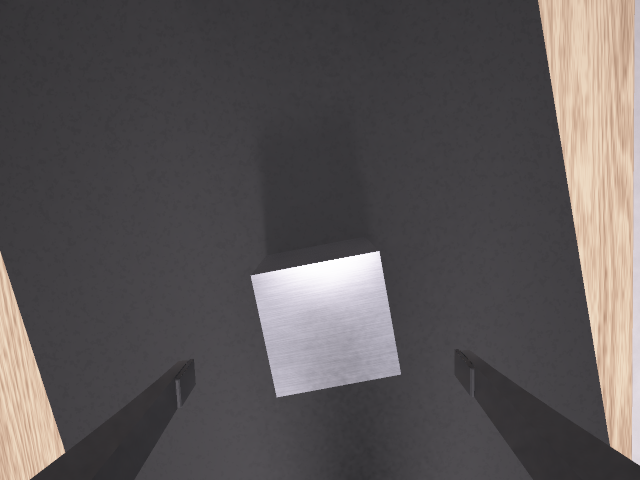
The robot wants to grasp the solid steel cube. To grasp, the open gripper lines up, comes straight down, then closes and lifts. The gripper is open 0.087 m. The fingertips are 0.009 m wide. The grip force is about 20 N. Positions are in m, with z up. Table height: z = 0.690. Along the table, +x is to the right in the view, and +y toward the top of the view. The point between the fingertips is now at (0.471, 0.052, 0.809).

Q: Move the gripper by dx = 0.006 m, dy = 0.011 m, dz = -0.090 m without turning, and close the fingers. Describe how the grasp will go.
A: It swings in the fingers, since they grip too far from its center of mass.
